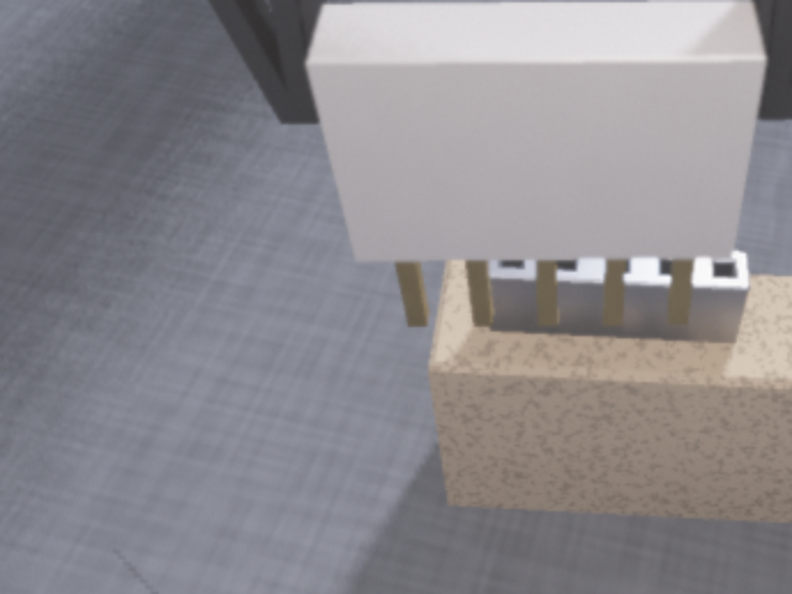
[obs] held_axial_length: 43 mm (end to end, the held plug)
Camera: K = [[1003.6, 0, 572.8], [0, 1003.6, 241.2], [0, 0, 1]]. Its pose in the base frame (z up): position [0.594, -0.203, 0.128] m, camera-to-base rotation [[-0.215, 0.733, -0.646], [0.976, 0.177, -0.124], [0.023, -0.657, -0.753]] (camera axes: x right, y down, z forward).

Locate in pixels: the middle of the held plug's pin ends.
[548, 318]

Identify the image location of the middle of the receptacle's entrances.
[618, 263]

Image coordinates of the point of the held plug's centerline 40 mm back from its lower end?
[537, 56]

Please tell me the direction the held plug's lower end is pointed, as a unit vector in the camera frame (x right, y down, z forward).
[0.01, 0.67, 0.74]

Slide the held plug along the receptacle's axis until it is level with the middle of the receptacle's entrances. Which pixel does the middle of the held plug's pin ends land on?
[547, 387]

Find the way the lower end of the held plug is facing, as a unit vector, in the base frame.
[0.01, 0.03, -1.00]

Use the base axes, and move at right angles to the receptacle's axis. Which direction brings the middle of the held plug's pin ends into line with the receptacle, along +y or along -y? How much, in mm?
+y, 5.2 mm

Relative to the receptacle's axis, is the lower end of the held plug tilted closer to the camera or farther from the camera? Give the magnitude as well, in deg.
Closer, 1.1 degrees

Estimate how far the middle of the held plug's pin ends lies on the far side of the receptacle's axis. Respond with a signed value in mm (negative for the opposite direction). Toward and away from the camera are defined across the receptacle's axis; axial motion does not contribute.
-22.7

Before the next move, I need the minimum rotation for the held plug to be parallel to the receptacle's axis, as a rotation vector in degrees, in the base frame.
[-2, 1, 0]

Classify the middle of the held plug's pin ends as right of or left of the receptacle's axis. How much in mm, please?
Left, 9.1 mm

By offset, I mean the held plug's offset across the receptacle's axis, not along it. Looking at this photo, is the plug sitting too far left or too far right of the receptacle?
It's sitting too far left.

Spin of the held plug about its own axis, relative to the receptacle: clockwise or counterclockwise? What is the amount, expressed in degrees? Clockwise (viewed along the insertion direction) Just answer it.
Counterclockwise, 2.9 degrees

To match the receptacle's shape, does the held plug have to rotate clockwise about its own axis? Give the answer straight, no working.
Yes

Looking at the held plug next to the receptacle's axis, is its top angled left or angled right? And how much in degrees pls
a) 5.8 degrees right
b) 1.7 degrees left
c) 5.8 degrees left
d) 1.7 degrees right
b

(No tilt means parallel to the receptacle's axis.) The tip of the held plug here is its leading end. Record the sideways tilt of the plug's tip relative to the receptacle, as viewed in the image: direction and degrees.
Right, 1.7°
